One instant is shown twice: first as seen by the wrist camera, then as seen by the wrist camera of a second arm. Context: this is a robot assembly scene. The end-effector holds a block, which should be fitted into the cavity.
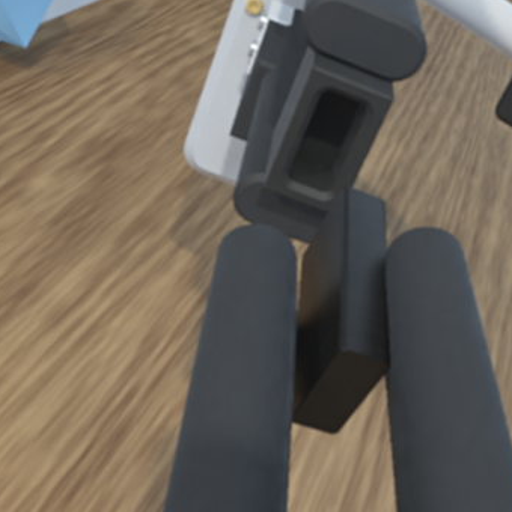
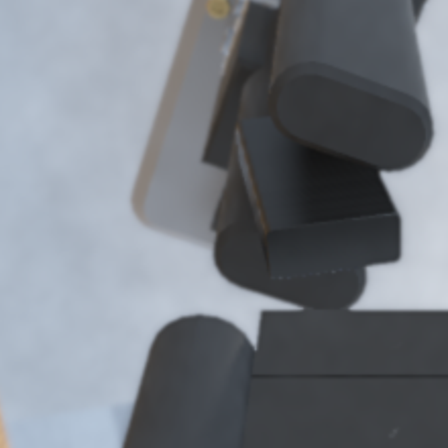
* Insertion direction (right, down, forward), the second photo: [0.00, 0.52, -0.85]
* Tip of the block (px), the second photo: [335, 247]
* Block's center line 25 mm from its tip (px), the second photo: [300, 151]

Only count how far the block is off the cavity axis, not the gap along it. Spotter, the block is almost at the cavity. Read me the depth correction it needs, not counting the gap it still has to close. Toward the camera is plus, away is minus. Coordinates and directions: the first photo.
+5.3 mm

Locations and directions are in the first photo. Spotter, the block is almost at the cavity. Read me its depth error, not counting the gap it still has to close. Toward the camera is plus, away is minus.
-5.3 mm
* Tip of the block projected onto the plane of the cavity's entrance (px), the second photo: [333, 326]
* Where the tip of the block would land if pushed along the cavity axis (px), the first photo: [343, 176]
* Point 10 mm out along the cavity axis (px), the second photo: [371, 315]
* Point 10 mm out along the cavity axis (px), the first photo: [325, 173]

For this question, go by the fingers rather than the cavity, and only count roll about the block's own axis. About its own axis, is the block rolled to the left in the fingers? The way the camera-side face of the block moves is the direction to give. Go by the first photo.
No
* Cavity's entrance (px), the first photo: [326, 145]
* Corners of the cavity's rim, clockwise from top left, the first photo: [323, 89], [370, 108], [329, 197], [284, 181]
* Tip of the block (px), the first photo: [342, 230]

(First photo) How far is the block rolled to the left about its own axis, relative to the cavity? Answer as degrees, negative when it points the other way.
-3
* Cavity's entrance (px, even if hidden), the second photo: [372, 364]
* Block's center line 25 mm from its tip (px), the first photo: [339, 364]

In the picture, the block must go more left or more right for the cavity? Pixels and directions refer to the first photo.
More left

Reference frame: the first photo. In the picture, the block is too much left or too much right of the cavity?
Too much right

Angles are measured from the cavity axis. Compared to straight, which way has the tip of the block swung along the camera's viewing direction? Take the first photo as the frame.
Toward the camera

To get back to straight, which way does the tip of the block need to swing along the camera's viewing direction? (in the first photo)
Away from the camera
